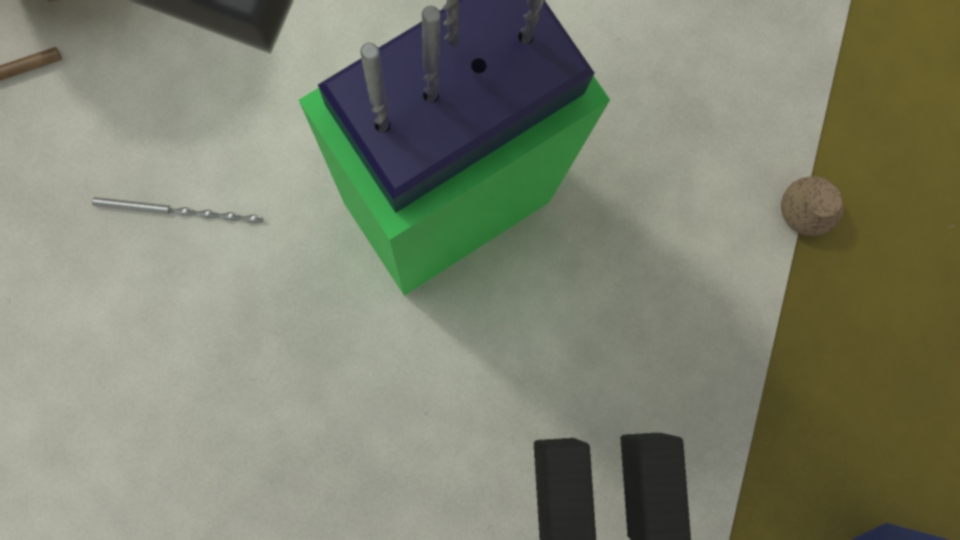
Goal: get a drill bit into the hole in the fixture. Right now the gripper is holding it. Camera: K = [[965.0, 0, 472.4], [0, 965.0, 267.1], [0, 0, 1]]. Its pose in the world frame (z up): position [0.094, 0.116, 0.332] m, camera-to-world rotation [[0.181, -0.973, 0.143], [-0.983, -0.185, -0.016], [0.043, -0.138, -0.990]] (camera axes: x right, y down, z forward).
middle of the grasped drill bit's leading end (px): [451, 42]
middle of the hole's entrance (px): [478, 65]
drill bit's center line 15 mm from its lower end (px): [450, 12]
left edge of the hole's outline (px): [470, 64]
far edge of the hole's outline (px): [479, 58]
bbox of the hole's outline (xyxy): [470, 58, 486, 73]
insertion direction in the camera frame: [-0.04, 0.14, 0.99]
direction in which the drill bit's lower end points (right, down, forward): [-0.01, 0.14, 0.99]
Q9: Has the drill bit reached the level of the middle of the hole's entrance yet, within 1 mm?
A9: no
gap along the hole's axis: 8.2 mm
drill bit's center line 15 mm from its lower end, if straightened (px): [453, 13]
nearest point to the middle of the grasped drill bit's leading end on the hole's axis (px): [480, 52]
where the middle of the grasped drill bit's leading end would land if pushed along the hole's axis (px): [450, 56]
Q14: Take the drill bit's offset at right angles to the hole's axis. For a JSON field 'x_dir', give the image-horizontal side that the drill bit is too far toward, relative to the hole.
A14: left
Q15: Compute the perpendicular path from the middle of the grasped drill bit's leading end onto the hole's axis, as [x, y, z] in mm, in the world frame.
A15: [-1.0, -6.3, 0.0]
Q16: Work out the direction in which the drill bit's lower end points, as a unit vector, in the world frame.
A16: [0.00, -0.03, -1.00]
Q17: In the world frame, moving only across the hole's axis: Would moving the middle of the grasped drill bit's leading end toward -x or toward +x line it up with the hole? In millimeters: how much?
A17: -x, 1.0 mm
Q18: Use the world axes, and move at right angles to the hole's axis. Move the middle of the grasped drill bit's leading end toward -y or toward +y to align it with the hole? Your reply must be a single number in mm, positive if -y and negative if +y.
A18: 6.3
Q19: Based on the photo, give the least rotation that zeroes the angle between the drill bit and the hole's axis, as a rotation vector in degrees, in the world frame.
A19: [2, 0, 0]
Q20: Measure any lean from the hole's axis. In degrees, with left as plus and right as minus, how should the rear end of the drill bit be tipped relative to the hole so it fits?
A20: -1.8°
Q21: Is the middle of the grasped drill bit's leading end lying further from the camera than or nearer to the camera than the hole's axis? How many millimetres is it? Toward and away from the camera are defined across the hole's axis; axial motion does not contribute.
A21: further, 1.5 mm
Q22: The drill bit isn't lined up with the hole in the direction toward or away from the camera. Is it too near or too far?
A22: Too far
